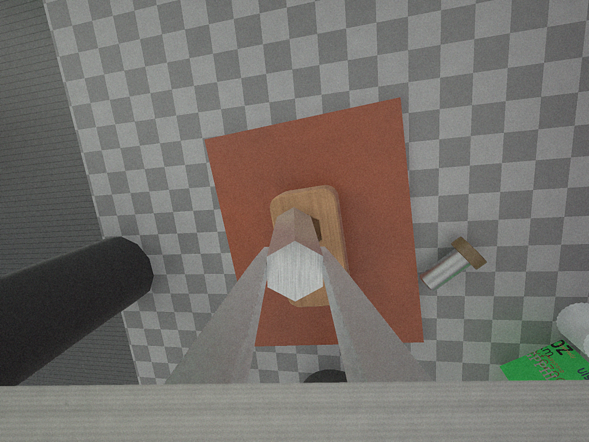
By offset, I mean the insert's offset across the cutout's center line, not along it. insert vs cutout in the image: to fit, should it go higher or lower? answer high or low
low
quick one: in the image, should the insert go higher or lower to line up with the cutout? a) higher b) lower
b
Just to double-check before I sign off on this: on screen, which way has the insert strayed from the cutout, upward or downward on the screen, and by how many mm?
Upward, 6 mm
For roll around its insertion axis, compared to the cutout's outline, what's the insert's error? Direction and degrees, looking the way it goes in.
Clockwise 10°
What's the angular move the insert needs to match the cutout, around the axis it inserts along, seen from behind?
10 degrees counterclockwise
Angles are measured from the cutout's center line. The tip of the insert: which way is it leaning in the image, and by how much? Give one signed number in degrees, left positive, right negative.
12°
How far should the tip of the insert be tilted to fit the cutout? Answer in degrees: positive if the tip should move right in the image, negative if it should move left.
+12°
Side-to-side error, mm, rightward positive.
-6 mm
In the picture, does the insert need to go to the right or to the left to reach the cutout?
It needs to go to the right.
